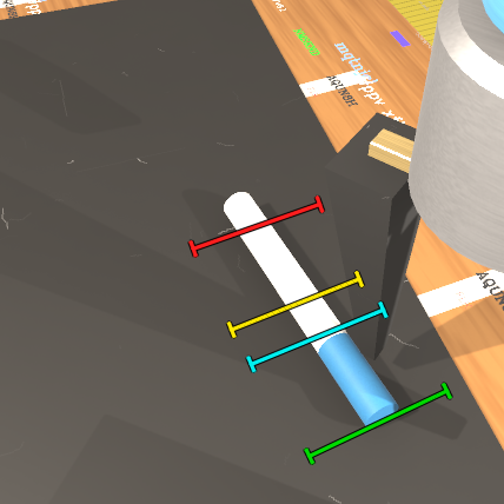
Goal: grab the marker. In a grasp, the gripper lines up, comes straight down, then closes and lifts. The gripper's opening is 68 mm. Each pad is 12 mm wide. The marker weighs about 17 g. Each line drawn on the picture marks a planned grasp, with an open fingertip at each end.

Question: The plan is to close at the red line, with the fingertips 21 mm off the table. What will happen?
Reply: The fingers miss it, and close on air.
